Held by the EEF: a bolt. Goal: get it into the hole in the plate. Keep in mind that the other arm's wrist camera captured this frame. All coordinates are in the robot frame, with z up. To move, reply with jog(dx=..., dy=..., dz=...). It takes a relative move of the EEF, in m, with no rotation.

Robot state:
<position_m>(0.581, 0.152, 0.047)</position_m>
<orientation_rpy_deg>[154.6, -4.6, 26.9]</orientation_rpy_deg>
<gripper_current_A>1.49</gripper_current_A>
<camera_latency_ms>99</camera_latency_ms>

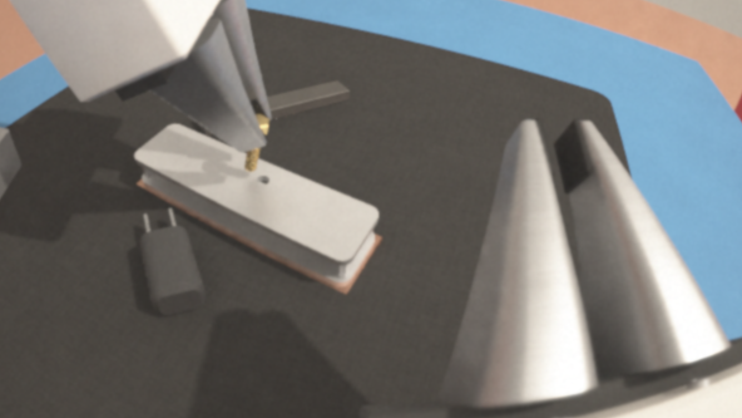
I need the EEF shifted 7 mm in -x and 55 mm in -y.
jog(dx=-0.007, dy=-0.055, dz=0.000)
